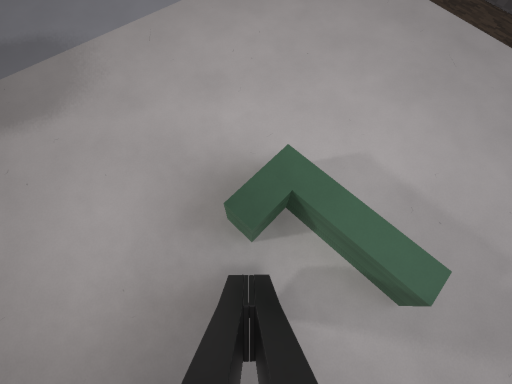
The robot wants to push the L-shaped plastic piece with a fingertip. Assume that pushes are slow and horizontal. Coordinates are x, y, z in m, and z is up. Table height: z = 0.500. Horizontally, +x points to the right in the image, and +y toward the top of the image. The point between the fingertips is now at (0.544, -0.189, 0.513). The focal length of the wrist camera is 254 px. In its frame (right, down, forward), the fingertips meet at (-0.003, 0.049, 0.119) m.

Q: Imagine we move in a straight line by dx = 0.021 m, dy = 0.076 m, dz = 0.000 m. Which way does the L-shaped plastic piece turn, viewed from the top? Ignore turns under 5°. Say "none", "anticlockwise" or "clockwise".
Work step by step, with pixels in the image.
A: The push goes from (248, 297) to (285, 158).
In the image, it goes mostly up.
The center of mass is at (322, 218).
The push's line passes left of the center of mass.
Pushing up, left of the center of mass, turns it clockwise.
Answer: clockwise
